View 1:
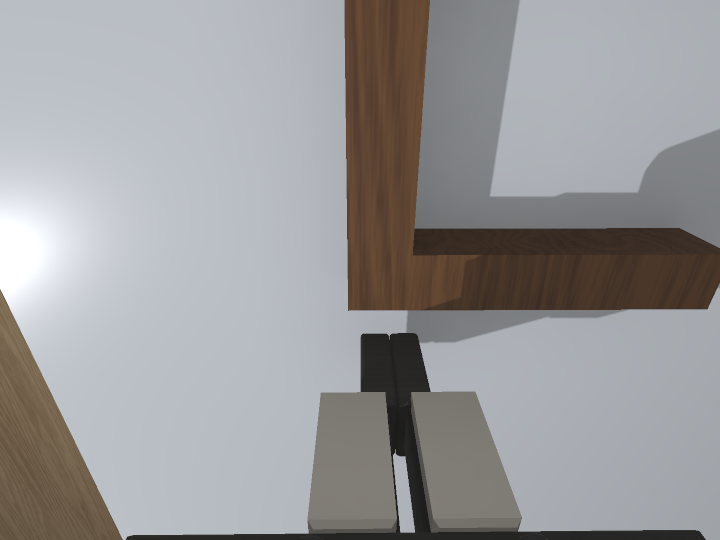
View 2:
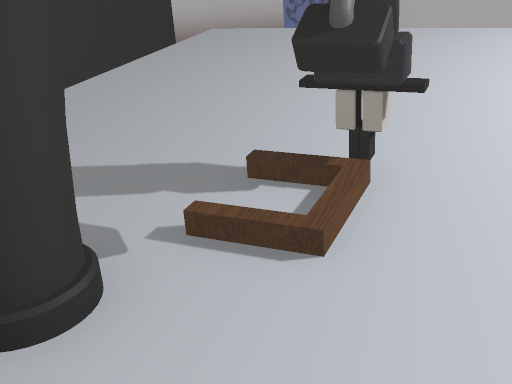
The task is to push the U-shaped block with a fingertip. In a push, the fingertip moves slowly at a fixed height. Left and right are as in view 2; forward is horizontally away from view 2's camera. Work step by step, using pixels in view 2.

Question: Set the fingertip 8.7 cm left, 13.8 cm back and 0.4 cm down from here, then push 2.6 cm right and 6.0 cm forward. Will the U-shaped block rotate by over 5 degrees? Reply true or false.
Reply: Center of mass: (299, 197)
Path: (254, 253) to (292, 207)
The line of the push goes through the center of mass.
That leaves almost no lever to turn it.
Answer: false
